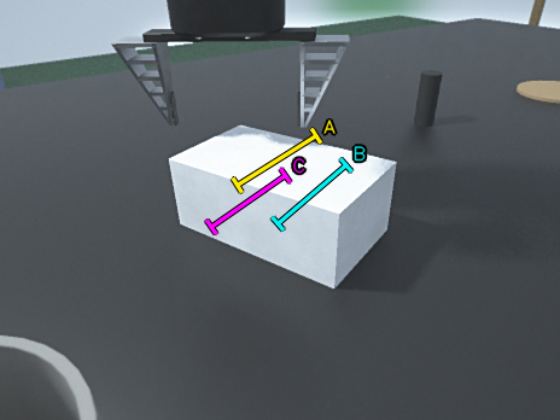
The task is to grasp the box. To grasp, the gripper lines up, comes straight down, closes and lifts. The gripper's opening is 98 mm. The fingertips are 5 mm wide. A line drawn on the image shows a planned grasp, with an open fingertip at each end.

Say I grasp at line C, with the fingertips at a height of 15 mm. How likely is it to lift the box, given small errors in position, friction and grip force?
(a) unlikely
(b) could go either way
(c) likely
c
